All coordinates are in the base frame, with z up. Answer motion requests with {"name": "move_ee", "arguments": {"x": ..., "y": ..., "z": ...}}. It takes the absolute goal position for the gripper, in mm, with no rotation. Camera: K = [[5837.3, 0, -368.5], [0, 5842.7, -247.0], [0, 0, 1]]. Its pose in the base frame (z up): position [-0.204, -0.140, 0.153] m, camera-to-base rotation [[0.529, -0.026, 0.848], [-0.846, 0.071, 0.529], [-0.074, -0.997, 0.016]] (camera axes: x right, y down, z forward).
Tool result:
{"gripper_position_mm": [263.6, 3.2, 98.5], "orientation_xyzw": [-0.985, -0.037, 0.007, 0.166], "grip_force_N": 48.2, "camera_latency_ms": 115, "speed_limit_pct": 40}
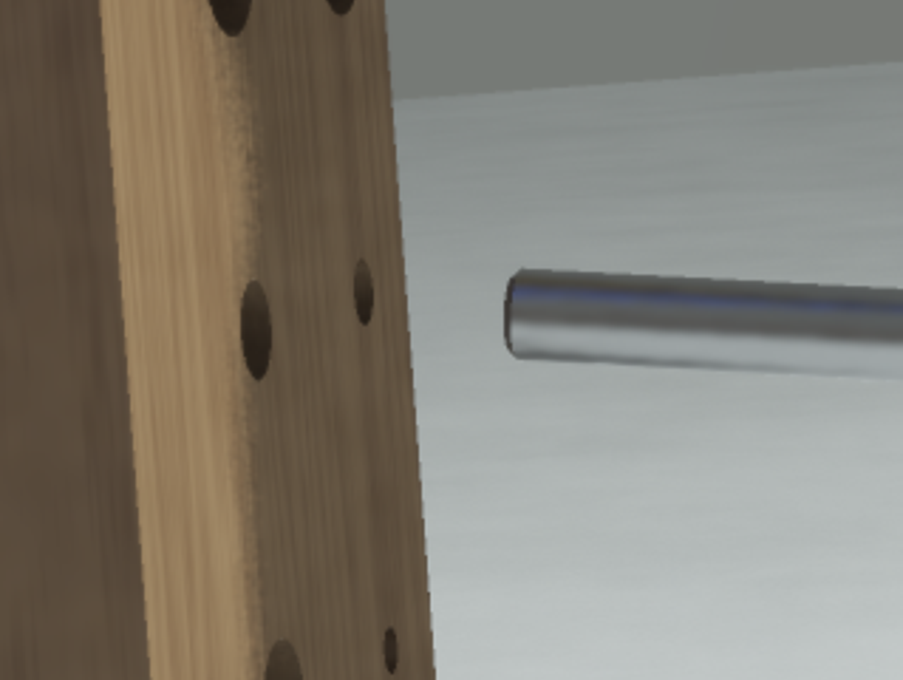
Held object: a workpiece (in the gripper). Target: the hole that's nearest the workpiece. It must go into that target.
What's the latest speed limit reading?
40%
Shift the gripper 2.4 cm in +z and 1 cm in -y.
{"name": "move_ee", "arguments": {"x": 263.6, "y": -6.8, "z": 122.5}}
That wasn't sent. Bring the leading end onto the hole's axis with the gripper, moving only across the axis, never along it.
{"name": "move_ee", "arguments": {"x": 257.3, "y": 2.3, "z": 98.5}}
